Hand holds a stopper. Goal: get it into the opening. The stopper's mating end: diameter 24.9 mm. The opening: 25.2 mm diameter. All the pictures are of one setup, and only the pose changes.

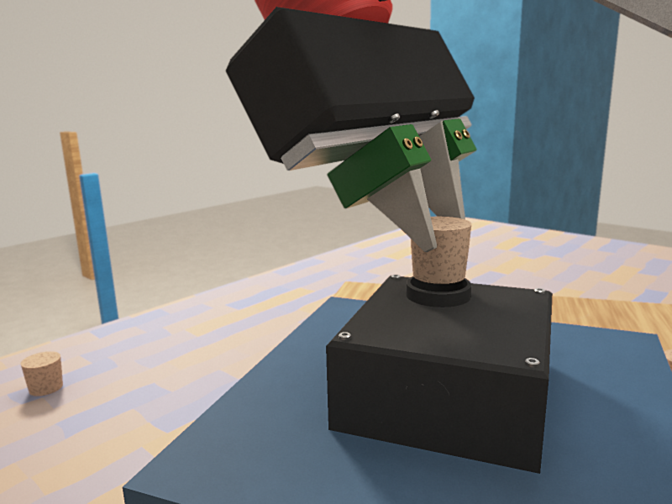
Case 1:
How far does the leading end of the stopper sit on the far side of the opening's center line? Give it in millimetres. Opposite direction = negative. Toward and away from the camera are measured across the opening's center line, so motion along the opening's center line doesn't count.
0
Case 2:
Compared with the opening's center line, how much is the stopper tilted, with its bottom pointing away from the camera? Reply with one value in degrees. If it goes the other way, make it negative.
0
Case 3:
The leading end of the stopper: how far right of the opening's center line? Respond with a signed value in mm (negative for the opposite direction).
0
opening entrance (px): (438,282)

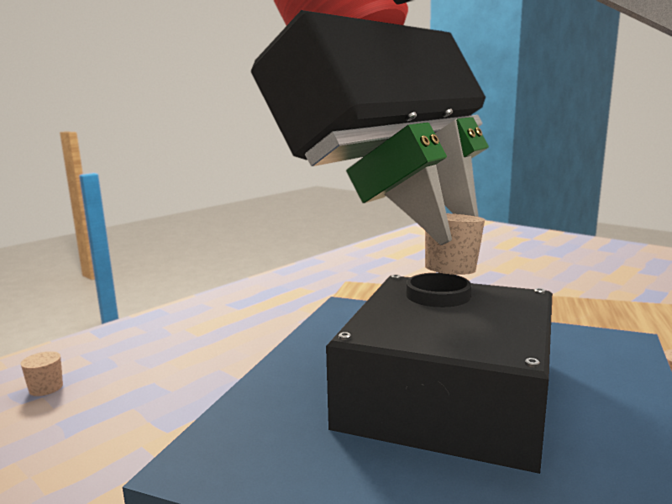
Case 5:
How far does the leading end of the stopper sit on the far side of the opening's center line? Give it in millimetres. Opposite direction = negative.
10
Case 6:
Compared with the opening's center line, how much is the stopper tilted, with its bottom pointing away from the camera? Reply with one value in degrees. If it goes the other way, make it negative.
-5
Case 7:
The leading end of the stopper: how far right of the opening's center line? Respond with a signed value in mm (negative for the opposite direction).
5
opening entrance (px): (438,282)

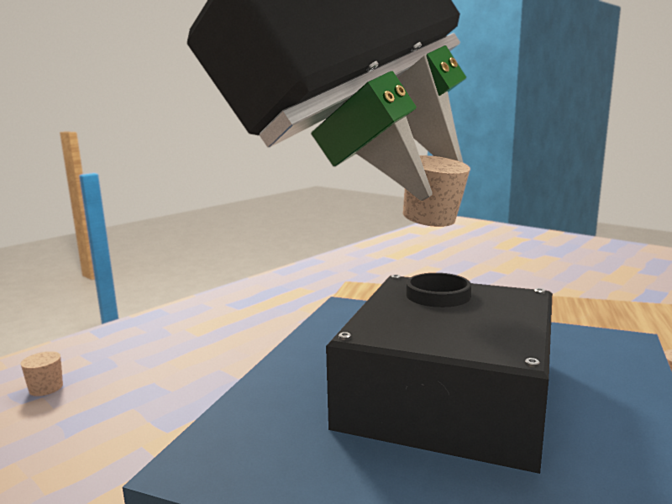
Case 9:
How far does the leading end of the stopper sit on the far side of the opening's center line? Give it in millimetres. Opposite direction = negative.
2
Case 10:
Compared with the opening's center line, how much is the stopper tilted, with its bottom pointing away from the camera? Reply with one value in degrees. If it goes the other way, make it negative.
7
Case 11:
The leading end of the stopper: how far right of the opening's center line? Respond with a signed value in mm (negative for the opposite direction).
-5
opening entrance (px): (438,282)

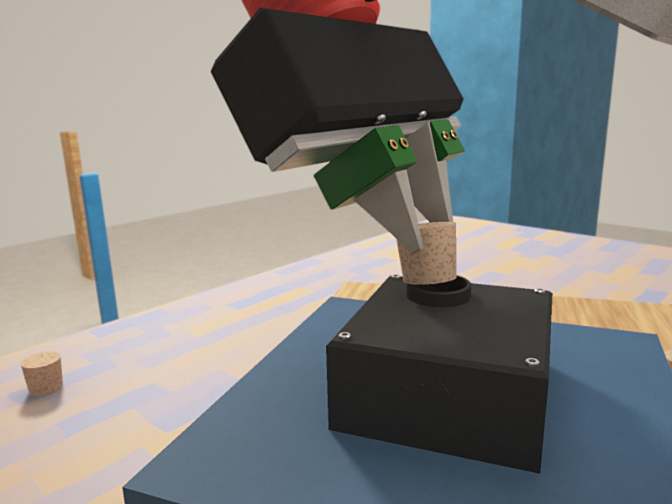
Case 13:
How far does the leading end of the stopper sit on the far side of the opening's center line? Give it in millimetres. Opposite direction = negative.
-4
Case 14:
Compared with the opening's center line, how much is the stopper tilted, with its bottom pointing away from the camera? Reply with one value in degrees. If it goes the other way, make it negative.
-8
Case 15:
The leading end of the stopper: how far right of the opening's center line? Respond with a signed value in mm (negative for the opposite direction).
-4
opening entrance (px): (438,282)

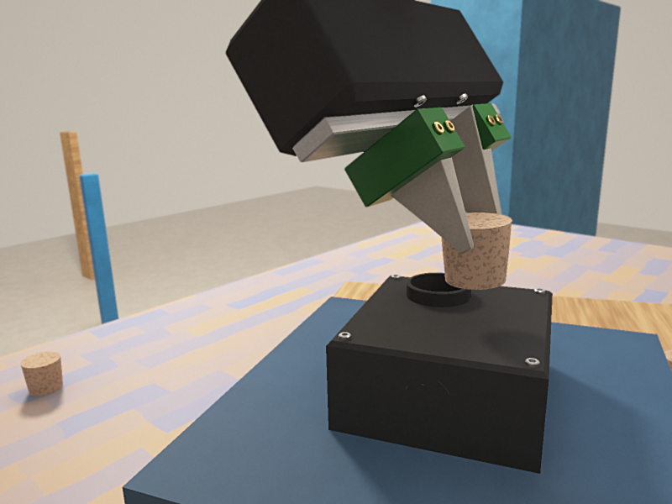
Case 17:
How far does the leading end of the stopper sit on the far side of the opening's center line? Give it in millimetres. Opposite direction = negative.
-26
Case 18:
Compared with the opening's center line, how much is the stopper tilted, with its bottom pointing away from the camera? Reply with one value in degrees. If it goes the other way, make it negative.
1
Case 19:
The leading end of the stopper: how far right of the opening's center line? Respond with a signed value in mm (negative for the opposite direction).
15
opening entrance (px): (438,282)

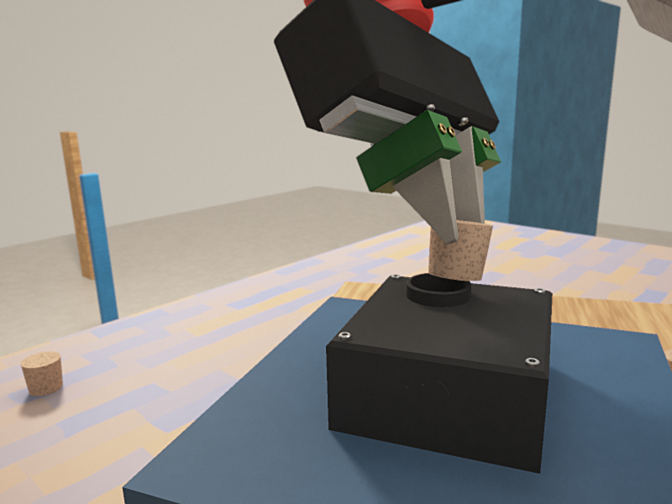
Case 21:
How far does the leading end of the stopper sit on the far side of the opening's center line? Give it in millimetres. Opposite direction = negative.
-3
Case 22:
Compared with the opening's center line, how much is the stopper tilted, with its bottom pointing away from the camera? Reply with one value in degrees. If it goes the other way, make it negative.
-10
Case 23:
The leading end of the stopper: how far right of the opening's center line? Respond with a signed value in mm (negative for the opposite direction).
7
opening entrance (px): (438,282)

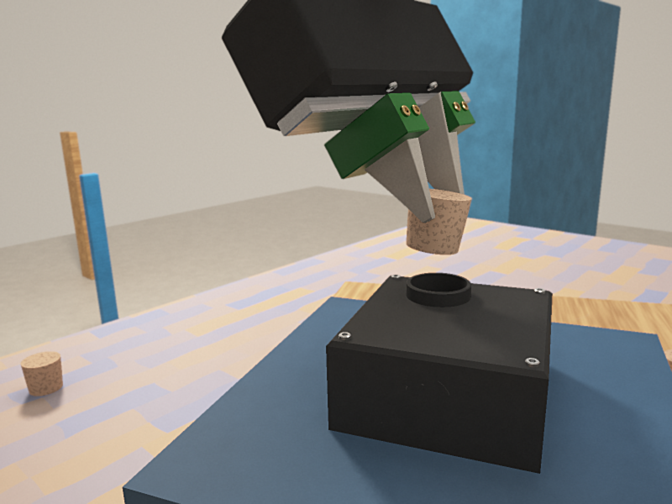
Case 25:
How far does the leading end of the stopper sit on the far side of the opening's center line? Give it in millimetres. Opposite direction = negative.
0
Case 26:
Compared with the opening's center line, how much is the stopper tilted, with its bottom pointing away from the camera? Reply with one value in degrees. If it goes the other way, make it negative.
-2
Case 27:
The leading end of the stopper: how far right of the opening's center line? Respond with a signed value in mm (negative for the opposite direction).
-3
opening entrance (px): (438,282)

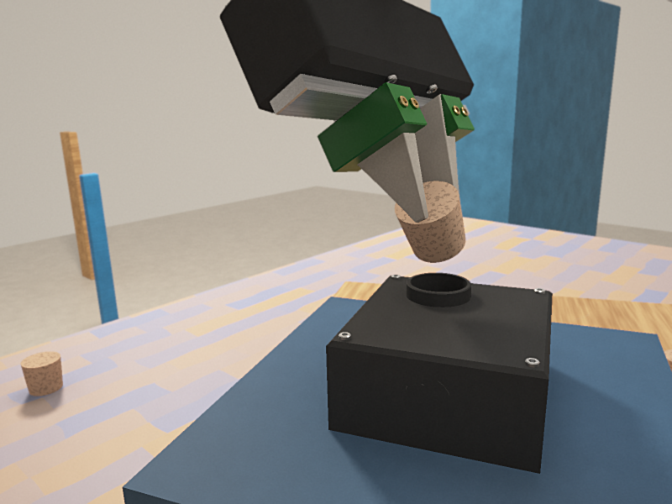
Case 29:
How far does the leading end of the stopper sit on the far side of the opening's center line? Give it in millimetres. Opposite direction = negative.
-3
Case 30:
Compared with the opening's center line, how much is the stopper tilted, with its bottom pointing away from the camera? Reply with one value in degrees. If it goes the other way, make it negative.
28
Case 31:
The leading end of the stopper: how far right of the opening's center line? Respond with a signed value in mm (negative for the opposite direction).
0
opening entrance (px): (438,282)
